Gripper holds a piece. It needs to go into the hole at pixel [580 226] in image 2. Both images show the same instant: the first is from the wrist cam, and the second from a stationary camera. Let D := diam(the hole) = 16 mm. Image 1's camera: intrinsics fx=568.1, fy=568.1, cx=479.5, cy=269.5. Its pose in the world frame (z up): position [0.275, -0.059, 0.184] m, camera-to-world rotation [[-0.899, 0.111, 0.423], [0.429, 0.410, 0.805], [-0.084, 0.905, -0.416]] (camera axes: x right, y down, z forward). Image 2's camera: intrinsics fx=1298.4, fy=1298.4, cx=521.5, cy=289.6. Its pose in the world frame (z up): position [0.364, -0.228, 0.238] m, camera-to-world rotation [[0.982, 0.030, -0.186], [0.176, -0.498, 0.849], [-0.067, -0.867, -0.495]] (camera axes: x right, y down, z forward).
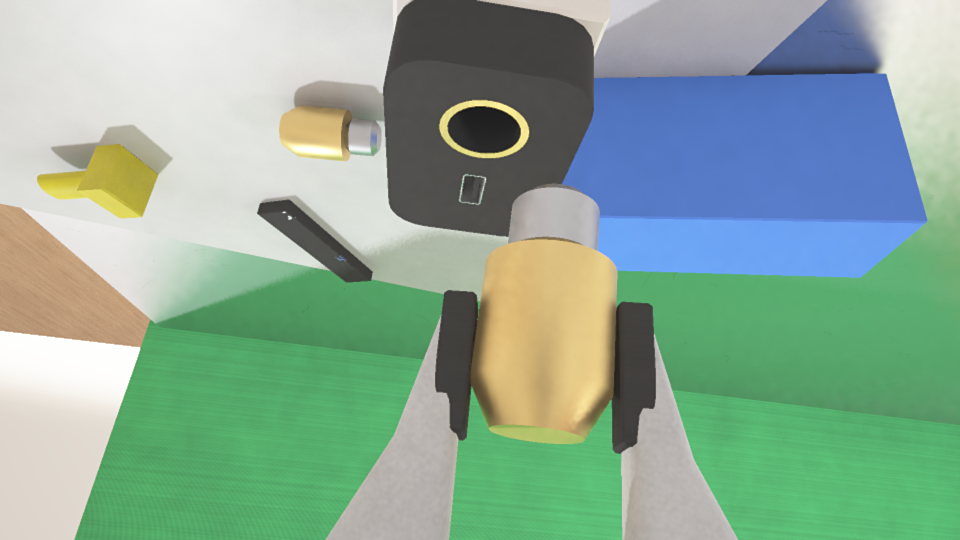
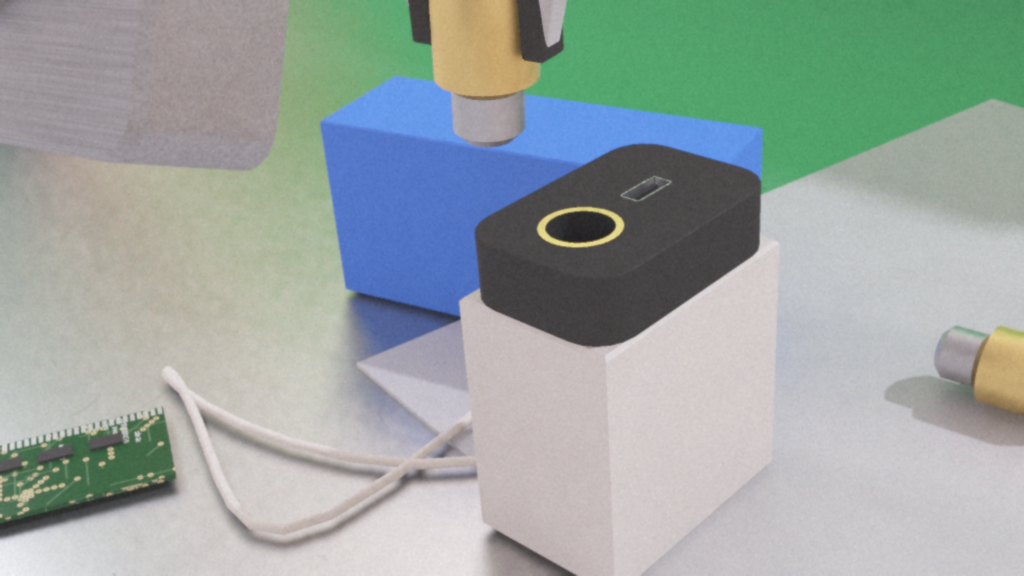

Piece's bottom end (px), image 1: (556, 200)
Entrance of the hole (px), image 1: (484, 131)
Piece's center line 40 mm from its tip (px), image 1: (536, 425)
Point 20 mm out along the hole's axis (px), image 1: (476, 211)
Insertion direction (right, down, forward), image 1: [0.08, -0.91, 0.42]
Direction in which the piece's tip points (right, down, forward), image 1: [0.13, -0.90, 0.41]
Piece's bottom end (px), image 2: (489, 136)
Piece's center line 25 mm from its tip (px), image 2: (484, 25)
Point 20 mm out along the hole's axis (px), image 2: (576, 144)
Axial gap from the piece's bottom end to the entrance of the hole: 23.1 mm
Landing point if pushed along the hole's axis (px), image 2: (498, 232)
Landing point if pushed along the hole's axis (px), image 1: (559, 100)
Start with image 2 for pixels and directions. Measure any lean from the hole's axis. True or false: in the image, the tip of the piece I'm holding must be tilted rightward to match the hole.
True
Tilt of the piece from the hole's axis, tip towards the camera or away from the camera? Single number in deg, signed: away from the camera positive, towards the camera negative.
1
